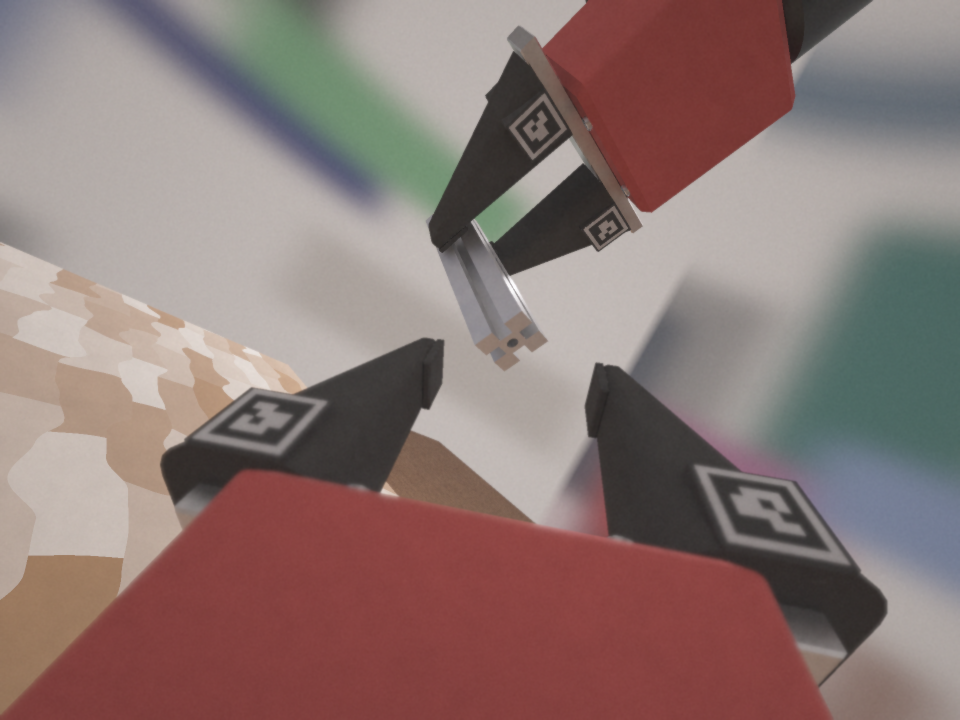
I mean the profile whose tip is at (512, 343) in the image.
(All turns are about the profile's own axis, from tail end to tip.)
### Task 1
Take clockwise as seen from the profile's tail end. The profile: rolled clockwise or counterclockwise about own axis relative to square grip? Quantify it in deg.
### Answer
5 degrees counterclockwise

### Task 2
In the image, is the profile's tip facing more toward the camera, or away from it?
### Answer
toward

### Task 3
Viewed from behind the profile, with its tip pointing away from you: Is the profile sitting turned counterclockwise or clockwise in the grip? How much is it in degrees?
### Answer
5 degrees counterclockwise
